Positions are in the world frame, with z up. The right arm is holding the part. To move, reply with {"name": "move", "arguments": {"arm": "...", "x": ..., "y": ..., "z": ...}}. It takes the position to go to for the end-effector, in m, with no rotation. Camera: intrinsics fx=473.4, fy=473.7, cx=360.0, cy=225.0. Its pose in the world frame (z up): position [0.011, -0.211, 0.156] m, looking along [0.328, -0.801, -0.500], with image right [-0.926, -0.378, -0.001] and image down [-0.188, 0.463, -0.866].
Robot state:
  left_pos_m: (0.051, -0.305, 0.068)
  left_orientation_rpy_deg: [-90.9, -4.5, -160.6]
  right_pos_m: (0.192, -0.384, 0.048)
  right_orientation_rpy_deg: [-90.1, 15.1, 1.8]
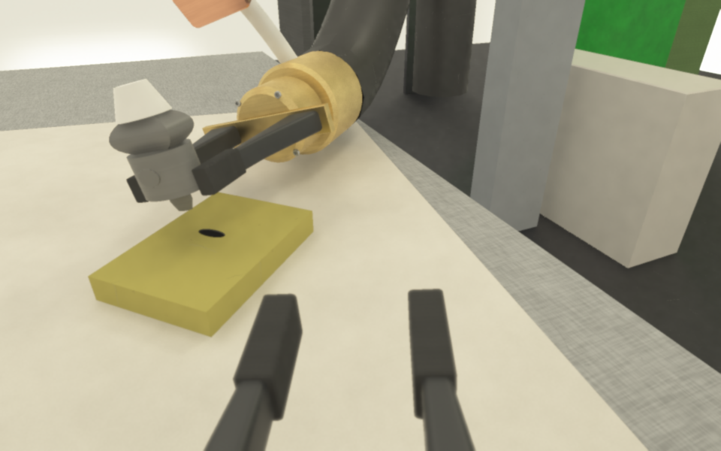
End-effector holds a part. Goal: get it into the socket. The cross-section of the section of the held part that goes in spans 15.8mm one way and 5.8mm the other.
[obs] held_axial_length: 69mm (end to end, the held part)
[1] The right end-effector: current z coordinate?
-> 0.048 m
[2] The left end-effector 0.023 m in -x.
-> {"name": "move", "arguments": {"arm": "left", "x": 0.028, "y": -0.305, "z": 0.068}}
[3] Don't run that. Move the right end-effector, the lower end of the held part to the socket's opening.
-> {"name": "move", "arguments": {"arm": "right", "x": 0.184, "y": -0.392, "z": 0.031}}
